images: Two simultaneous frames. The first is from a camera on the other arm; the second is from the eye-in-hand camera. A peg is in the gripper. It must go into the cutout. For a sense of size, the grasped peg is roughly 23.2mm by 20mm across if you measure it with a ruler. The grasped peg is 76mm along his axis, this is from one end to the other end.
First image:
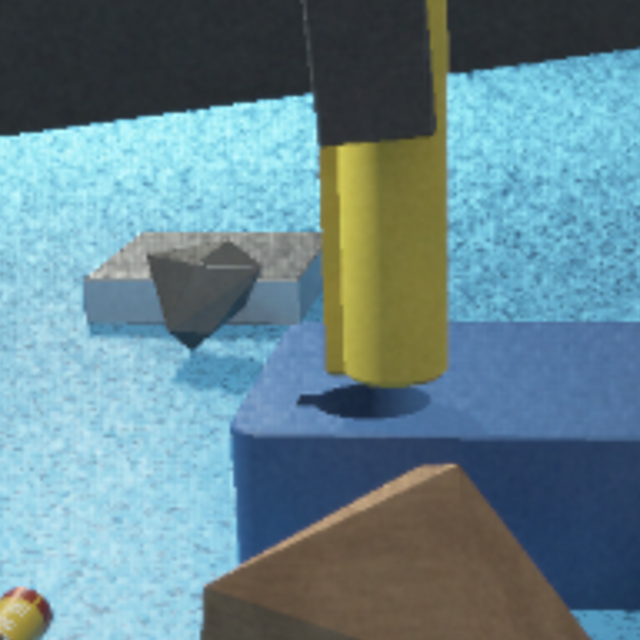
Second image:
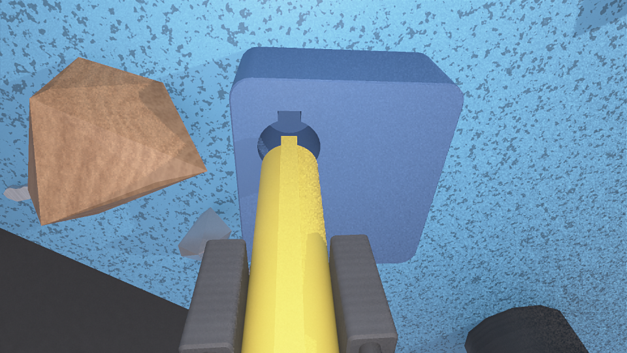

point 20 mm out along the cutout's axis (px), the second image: (289, 180)
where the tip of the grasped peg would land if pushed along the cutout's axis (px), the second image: (289, 158)
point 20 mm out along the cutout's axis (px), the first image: (370, 299)
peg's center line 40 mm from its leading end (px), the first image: (392, 162)
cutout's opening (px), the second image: (289, 147)
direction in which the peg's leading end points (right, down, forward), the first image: [0.03, 0.91, 0.41]
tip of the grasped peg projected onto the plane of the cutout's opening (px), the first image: (396, 400)
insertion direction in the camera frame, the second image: [-0.06, -0.59, 0.81]
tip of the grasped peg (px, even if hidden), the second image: (289, 166)
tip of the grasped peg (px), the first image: (395, 374)
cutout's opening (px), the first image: (372, 400)

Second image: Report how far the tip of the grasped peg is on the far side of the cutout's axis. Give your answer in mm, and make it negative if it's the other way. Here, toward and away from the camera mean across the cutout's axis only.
4.5

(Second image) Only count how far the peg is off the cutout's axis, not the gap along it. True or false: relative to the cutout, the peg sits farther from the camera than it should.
True

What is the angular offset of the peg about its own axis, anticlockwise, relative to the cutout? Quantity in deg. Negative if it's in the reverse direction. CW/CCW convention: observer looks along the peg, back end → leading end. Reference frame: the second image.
2
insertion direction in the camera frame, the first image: [0.03, 0.91, 0.41]
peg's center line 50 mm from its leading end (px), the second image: (290, 282)
